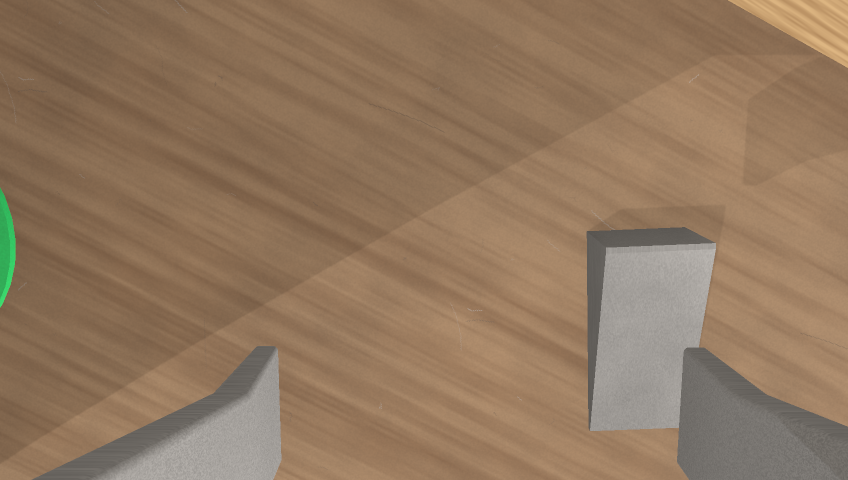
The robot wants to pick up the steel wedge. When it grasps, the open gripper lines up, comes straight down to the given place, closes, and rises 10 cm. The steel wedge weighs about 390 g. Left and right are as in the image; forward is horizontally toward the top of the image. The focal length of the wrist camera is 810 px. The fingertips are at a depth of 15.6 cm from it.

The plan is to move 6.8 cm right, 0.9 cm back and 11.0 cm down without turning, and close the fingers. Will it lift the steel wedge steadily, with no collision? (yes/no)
no

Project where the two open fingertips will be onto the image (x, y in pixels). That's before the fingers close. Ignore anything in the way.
(549, 304) and (784, 305)
